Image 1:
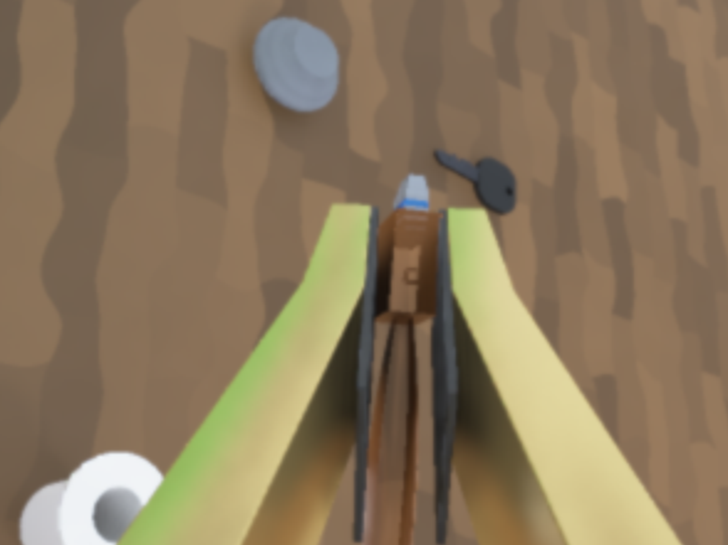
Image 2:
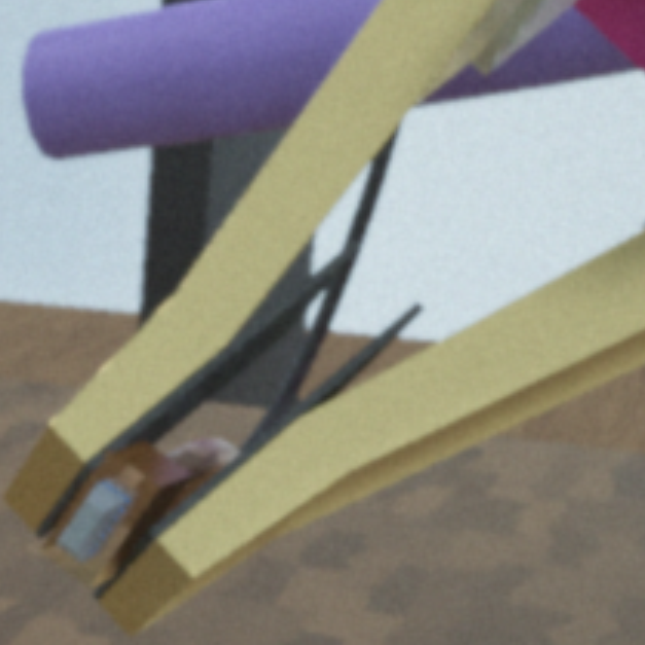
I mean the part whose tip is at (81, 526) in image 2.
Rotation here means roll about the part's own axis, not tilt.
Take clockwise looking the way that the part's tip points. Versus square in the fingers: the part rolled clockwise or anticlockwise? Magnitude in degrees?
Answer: Clockwise, 12°
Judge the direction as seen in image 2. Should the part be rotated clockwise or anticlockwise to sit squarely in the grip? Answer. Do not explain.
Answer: Clockwise
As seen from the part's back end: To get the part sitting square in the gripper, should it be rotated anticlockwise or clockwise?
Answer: Anticlockwise
